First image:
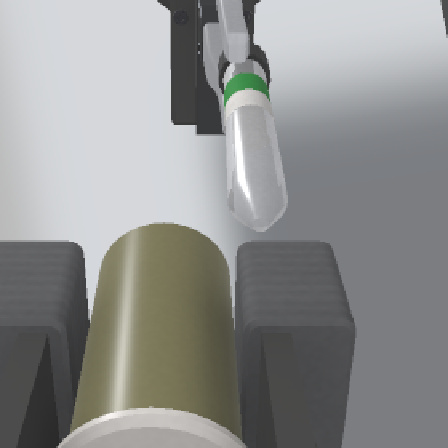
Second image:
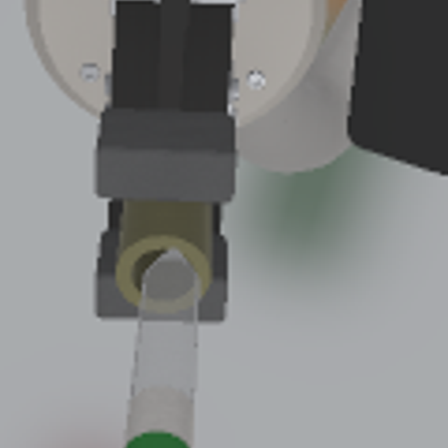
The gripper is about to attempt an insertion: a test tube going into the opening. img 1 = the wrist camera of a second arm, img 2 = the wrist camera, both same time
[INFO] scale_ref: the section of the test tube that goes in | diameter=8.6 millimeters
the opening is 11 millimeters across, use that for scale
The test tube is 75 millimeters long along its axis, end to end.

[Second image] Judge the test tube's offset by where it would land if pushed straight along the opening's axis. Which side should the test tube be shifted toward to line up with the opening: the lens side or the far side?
the far side

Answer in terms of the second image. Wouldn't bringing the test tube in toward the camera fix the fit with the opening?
No

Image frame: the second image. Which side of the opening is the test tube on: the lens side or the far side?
the lens side

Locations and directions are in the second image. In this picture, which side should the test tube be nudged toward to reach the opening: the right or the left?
It should be nudged toward the left.

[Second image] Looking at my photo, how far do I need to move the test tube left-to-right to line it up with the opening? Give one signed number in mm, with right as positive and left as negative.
-2 mm

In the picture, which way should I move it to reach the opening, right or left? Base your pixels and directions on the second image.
left
